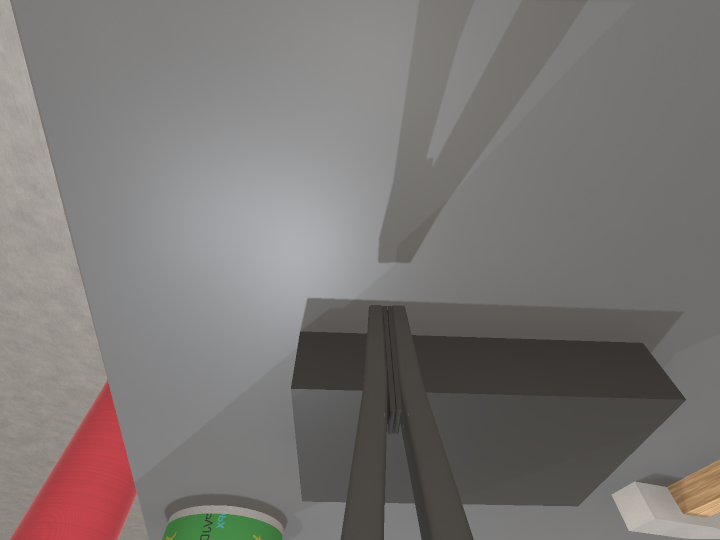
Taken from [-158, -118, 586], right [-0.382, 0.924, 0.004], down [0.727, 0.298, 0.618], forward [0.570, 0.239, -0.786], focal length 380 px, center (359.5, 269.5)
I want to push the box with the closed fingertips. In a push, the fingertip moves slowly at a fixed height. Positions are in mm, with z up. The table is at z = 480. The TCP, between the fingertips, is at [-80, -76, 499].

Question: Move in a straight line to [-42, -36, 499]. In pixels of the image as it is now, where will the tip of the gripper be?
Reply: [436, 405]

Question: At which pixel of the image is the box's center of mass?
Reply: [456, 429]

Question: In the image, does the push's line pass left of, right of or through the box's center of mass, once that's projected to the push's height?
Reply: Through it

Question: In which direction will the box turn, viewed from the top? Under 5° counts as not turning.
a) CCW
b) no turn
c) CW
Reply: b
